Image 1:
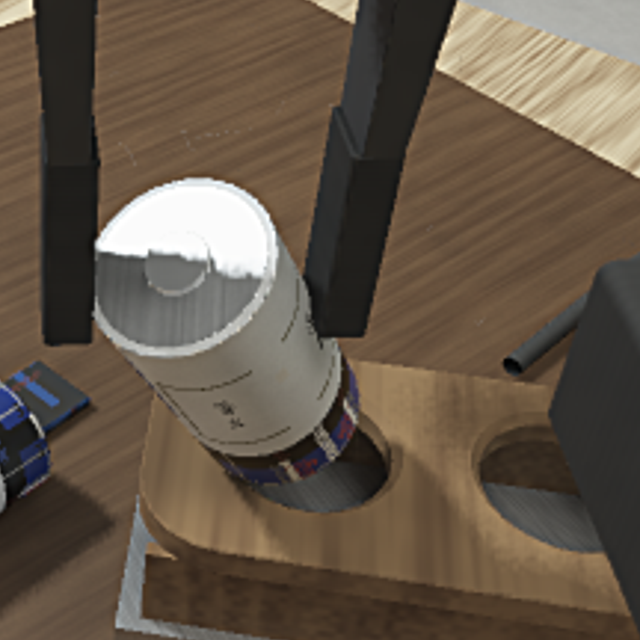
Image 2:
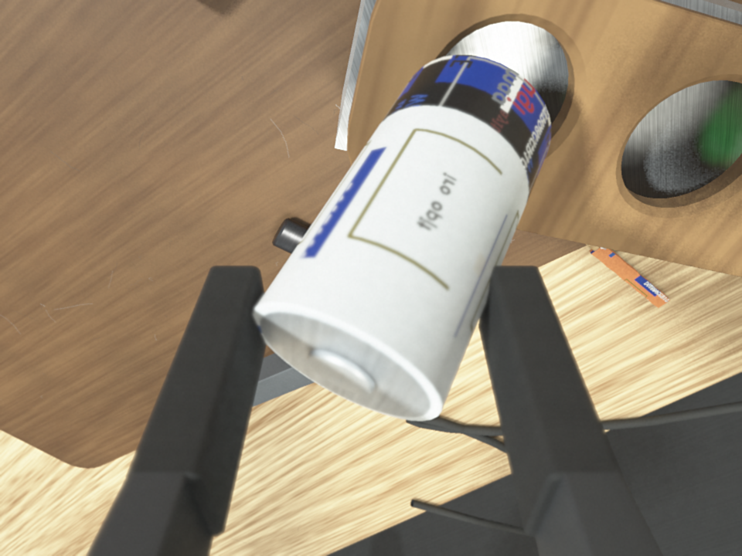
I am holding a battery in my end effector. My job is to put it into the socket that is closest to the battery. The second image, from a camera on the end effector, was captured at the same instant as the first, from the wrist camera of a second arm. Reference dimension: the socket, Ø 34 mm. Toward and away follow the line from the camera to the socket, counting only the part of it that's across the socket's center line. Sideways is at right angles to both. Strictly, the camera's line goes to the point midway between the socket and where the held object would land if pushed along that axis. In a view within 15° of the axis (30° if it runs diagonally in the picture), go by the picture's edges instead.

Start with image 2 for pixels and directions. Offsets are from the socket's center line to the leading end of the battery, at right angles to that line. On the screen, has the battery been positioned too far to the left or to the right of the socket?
It has been positioned too far to the left.
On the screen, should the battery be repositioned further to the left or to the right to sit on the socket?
It should be repositioned further to the right.
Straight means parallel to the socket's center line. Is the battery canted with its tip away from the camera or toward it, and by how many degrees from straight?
Tip toward the camera, 2°
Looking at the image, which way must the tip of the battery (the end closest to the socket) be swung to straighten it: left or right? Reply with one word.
left
